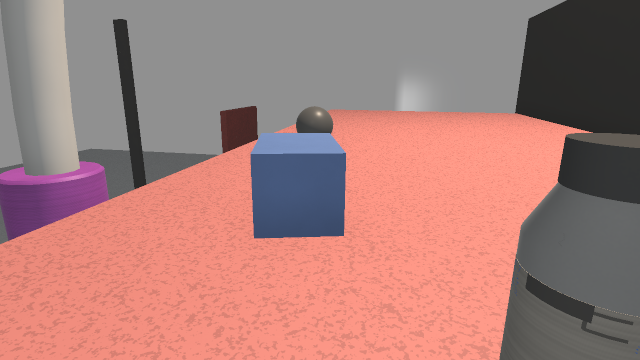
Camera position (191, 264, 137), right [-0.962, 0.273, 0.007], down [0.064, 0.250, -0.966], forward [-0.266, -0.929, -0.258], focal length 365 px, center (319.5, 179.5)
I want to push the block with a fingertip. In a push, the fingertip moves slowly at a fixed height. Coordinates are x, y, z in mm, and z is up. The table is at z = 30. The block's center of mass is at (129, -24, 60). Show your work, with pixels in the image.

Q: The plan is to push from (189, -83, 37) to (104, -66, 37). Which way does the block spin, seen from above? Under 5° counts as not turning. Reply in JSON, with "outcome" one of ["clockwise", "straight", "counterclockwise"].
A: Center of mass: (297, 177)
Path: (222, 190) to (313, 189)
Looking along the push, its line passes 45 mm left of the center of mass.
Pushing on the left turns it clockwise.
Answer: {"outcome": "clockwise"}
